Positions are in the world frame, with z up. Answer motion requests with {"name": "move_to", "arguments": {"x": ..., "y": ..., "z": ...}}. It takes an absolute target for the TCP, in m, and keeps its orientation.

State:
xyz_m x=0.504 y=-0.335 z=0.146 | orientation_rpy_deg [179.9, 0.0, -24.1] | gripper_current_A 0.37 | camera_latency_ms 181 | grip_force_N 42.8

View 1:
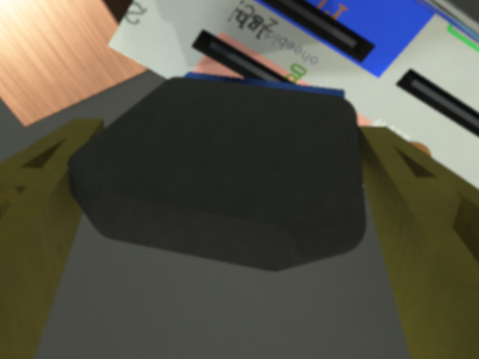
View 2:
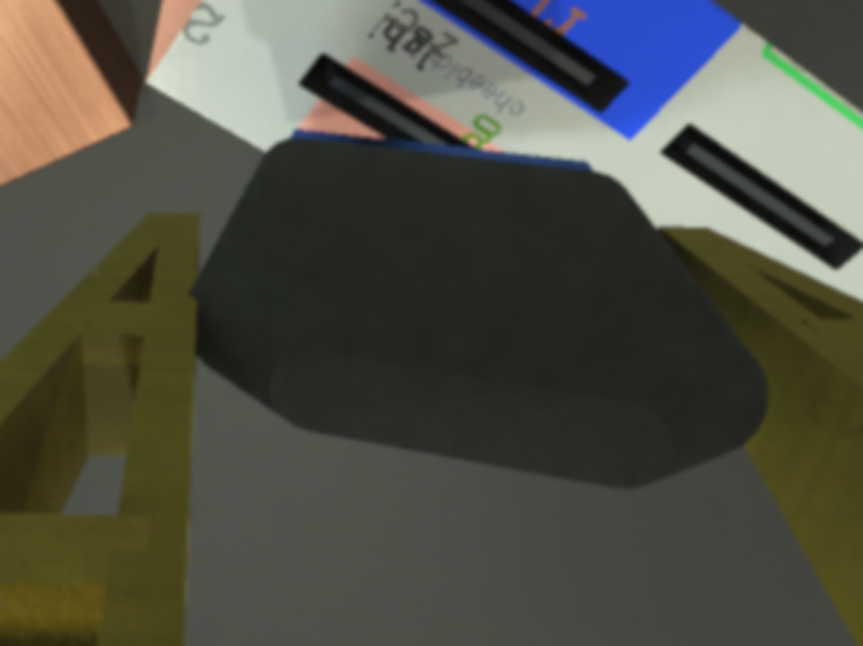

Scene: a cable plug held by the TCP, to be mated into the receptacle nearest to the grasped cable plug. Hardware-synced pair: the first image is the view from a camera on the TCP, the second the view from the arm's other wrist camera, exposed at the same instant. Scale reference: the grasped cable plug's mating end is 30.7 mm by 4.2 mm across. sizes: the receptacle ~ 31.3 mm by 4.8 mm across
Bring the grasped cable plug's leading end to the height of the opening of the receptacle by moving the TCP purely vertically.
{"name": "move_to", "arguments": {"x": 0.504, "y": -0.335, "z": 0.140}}
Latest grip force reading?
42.8 N
